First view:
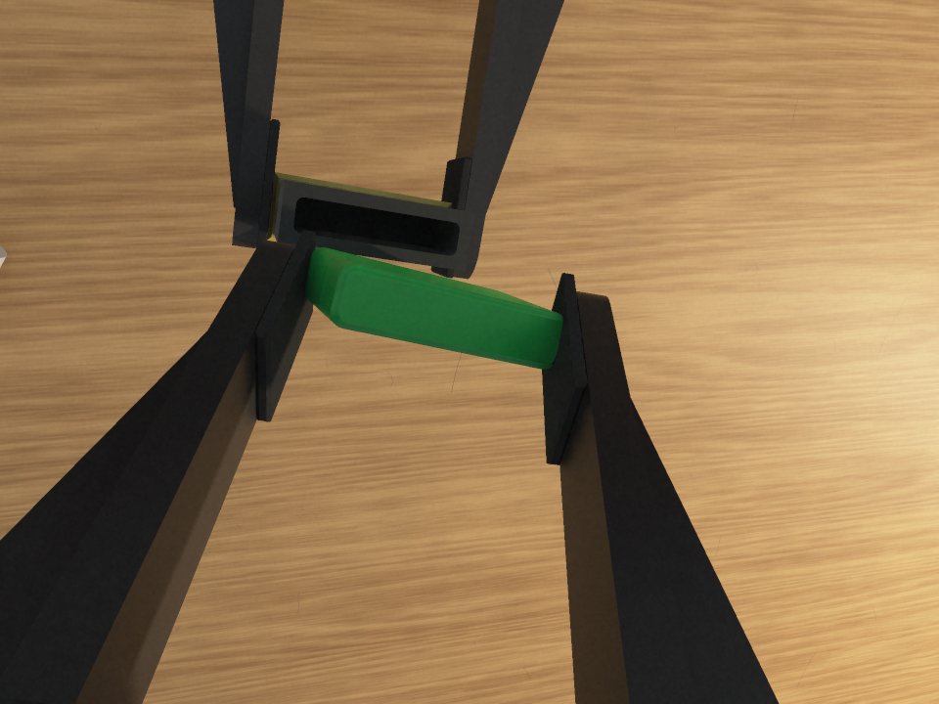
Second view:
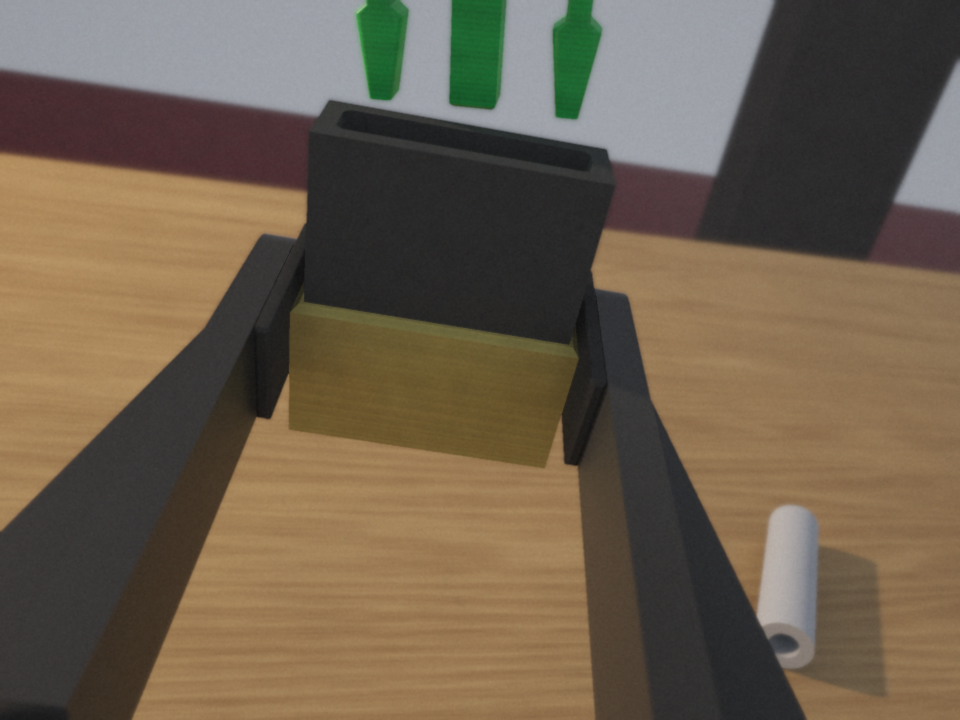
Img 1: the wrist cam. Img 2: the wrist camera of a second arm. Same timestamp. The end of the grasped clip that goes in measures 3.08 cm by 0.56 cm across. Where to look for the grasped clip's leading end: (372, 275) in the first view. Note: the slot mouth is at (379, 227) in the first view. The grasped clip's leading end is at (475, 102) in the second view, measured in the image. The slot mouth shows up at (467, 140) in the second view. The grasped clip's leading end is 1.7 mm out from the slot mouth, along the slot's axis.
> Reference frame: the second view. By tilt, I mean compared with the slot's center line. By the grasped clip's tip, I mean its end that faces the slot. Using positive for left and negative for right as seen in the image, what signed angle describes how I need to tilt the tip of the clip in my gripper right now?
6.5°
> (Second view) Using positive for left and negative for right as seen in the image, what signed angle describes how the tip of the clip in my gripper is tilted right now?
-6.5°
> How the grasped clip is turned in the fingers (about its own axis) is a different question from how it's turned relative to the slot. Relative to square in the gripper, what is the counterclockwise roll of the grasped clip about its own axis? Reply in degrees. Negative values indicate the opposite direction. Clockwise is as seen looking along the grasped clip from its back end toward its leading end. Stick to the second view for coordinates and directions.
-6.2
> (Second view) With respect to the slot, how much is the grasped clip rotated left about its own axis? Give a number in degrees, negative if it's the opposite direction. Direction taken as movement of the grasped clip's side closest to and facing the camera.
6.1
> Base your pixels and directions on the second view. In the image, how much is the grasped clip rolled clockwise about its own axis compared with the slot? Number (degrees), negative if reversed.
6.1
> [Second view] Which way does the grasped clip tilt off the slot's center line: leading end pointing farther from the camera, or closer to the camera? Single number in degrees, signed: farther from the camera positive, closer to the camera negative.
-0.2
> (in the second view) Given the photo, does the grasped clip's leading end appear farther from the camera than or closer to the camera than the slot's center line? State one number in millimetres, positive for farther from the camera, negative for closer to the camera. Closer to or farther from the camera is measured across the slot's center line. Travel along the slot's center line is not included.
9.2
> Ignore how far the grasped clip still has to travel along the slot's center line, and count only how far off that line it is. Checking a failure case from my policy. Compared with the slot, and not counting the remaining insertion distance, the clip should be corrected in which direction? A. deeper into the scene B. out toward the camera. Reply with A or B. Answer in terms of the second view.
B
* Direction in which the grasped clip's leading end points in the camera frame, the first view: [-0.37, -0.23, 0.90]
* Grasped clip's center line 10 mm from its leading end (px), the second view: (478, 22)
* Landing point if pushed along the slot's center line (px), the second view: (472, 115)
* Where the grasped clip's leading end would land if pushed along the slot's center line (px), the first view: (371, 274)
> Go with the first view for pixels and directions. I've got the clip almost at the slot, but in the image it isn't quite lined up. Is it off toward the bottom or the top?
bottom
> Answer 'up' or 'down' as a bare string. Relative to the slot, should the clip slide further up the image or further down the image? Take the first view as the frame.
up
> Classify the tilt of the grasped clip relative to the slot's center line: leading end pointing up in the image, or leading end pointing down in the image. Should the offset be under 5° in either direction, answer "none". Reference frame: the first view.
none
